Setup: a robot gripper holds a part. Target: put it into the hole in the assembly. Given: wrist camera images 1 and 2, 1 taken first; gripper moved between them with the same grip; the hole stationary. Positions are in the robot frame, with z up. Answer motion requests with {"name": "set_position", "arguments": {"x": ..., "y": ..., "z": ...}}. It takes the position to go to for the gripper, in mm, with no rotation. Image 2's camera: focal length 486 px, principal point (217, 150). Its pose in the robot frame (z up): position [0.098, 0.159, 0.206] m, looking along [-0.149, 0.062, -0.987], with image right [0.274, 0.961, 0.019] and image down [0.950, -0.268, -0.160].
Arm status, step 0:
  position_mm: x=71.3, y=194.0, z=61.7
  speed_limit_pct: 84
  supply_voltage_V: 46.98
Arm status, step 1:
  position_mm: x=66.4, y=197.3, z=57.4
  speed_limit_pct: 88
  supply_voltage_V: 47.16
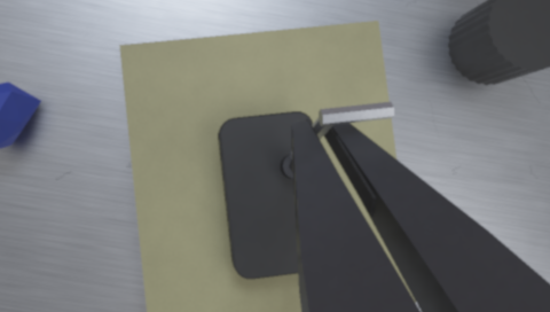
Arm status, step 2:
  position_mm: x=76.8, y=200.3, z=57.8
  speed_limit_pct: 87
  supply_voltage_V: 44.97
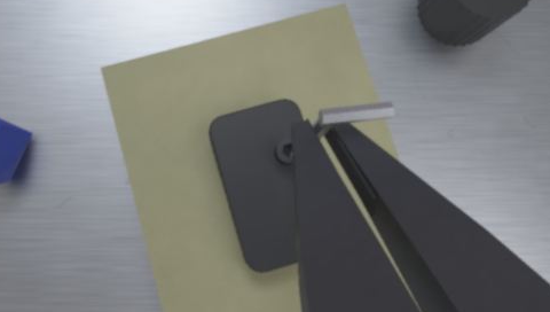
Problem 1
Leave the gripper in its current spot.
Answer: {"name": "set_position", "arguments": {"x": 76.8, "y": 200.3, "z": 57.8}}
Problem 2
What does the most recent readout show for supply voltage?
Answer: 44.97 V
